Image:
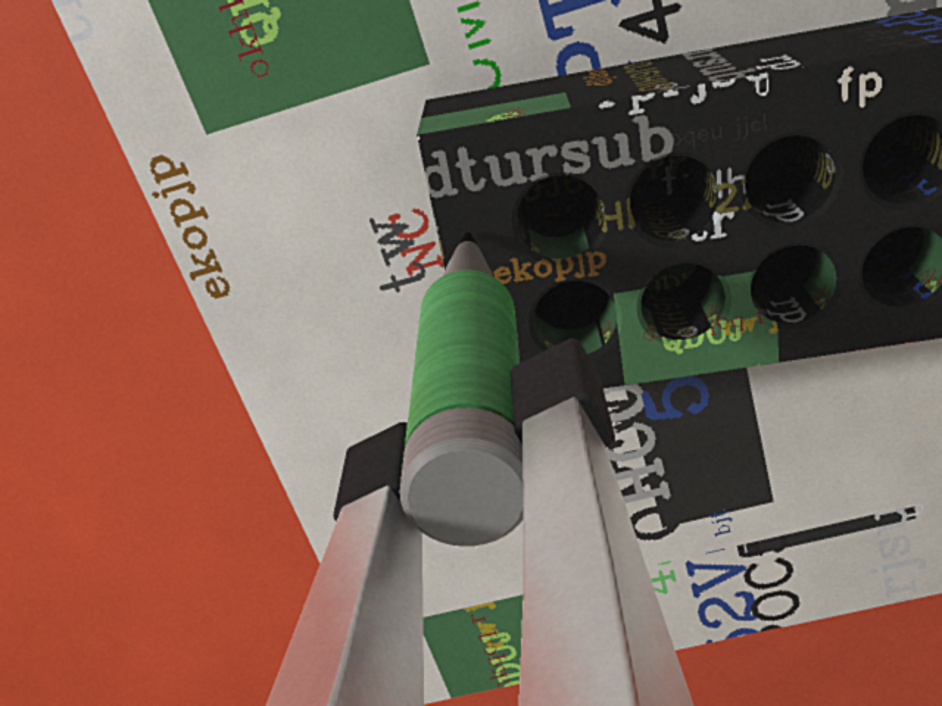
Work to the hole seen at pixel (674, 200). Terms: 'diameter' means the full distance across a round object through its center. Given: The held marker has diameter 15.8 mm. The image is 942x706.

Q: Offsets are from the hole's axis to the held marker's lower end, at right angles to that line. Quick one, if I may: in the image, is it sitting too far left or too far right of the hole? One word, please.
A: left
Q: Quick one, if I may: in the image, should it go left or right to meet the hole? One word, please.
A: right
